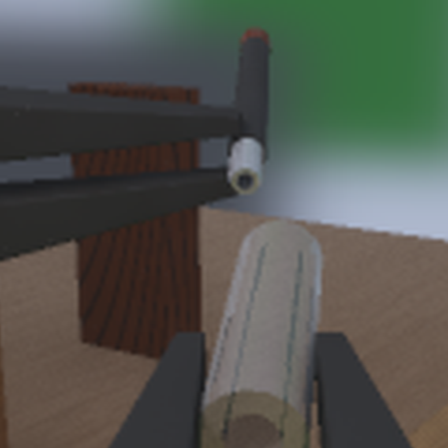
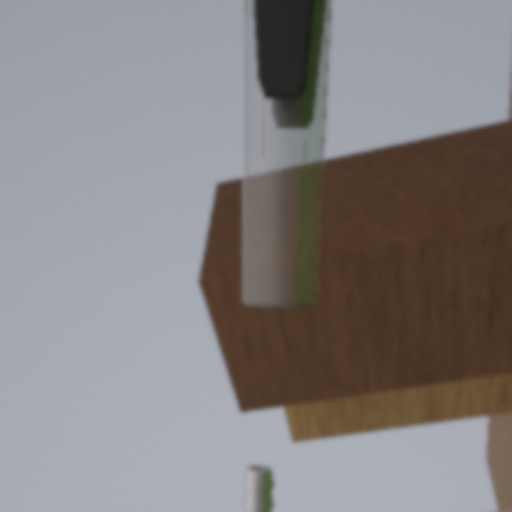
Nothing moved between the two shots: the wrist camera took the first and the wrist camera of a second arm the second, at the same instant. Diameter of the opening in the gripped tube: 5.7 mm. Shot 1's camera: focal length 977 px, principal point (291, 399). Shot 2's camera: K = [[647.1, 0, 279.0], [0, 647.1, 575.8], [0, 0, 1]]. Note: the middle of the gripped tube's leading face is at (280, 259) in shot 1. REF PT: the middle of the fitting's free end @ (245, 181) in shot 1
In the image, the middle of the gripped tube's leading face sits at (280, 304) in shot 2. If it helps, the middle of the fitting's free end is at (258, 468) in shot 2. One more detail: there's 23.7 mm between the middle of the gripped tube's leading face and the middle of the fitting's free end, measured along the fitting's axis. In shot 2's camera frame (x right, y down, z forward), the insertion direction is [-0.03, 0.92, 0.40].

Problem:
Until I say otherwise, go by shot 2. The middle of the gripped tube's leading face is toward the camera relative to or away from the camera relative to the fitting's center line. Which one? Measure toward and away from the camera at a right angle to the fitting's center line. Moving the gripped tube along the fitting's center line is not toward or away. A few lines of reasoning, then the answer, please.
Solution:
Shot 2: leading end at (280, 304), fitting at (258, 468)
Shot 1: leading end at (280, 259), fitting at (245, 181)
Let g be the gap along the axis, d the offset away from shot 2's camera, and s the offset to the right in shot 2
s ≈ 2.7 mm
In shot 2 it looks 24.2 mm out along the axis: 0.97 g + 0.24 d = 24.2
In shot 1 it looks 5.3 mm across the axis (right is positive): 0.98 d + 0.2 s = 5.3
Solving: g = 23.7 mm, d = 4.9 mm
Answer: away

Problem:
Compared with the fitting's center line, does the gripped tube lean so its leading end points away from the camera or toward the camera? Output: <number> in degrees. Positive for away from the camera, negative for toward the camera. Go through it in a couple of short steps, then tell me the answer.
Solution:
If it were straight, the gripped tube would be seen about 89° from end-on
It's seen about 85° from end-on
Its back end leans 89 - 85 = 4° toward the camera, so its leading end points away from the camera
Answer: 4

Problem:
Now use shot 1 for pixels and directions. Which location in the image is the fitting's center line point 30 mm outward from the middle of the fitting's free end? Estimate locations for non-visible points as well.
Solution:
(239, 264)

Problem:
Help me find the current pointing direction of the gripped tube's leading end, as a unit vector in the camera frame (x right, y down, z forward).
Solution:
[0.06, -0.53, 0.85]

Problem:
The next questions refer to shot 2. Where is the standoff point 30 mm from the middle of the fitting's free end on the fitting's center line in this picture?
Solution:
(262, 255)

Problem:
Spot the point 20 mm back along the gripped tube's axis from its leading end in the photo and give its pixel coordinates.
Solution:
(284, 144)

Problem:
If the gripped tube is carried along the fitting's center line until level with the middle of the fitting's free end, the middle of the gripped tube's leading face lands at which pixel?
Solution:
(275, 461)

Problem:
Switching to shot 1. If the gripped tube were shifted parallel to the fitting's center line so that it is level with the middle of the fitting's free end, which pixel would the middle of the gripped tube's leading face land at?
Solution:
(279, 195)
